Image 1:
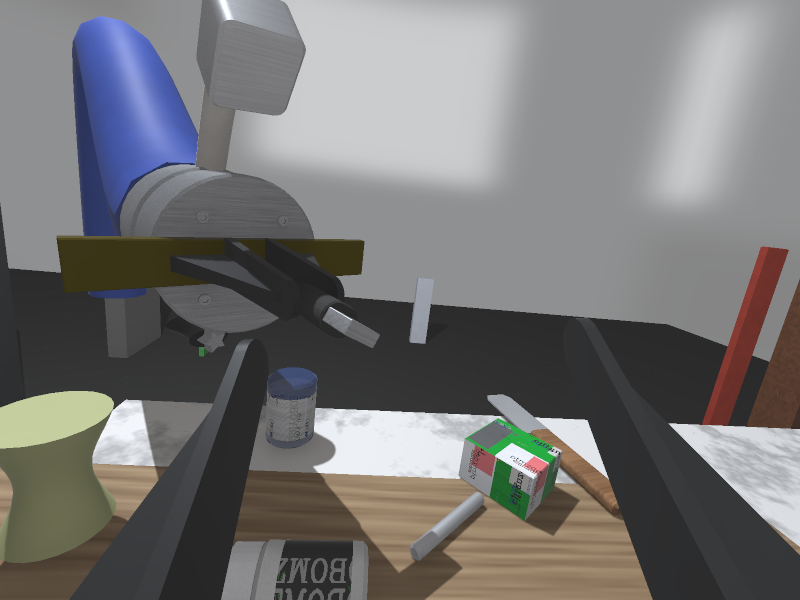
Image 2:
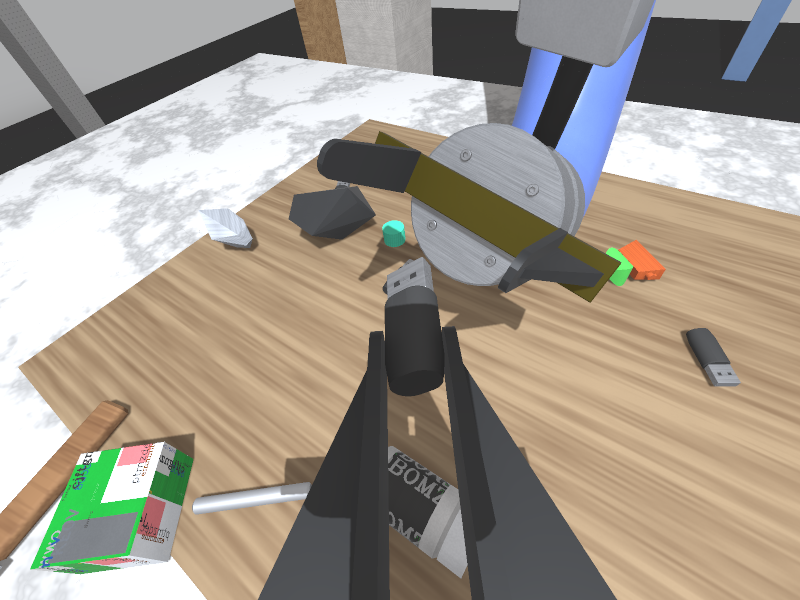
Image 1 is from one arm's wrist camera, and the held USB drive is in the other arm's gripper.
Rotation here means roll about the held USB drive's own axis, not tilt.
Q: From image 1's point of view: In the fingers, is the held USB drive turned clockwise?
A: yes
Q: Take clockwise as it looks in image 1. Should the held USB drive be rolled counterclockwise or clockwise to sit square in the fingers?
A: counterclockwise
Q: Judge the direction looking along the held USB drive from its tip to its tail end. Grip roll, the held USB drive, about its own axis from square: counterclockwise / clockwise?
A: clockwise
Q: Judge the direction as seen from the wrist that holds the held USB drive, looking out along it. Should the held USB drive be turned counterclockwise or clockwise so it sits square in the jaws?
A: clockwise
